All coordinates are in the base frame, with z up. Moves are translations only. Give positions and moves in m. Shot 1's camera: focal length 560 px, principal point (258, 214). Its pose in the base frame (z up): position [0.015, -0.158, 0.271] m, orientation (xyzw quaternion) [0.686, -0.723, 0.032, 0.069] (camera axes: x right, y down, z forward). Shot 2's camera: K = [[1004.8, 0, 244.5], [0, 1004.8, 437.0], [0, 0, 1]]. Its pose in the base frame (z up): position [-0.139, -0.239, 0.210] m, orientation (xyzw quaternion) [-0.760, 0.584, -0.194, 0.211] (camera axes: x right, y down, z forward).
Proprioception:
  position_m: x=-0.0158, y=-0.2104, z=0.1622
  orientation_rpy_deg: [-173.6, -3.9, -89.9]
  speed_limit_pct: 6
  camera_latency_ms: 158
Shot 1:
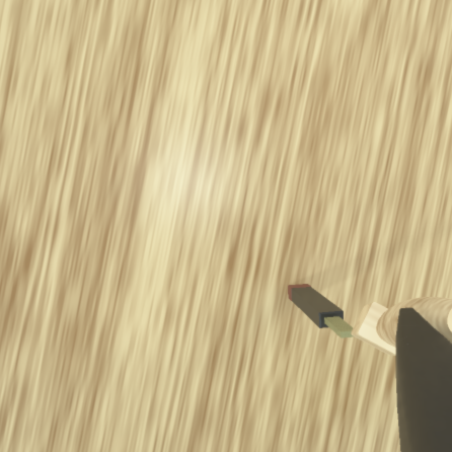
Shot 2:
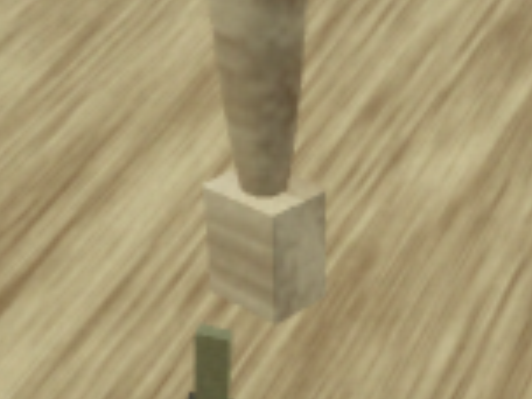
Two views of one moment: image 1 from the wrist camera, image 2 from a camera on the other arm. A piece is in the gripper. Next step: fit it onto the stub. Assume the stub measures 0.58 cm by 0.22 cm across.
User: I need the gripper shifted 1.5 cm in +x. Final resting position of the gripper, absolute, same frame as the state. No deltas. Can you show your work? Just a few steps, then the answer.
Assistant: Now at x=-0.0158, y=-0.2104, z=0.1622
Move by x=0.0150, y=0.0000, z=0.0000
x: -0.0158 + 0.0150 = -0.0008
y: -0.2104 + 0.0000 = -0.2104
z: 0.1622 + 0.0000 = 0.1622
So: x=-0.0008, y=-0.2104, z=0.1622

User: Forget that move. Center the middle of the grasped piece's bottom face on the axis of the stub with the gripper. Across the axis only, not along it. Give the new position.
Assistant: x=-0.0188, y=-0.2029, z=0.1622
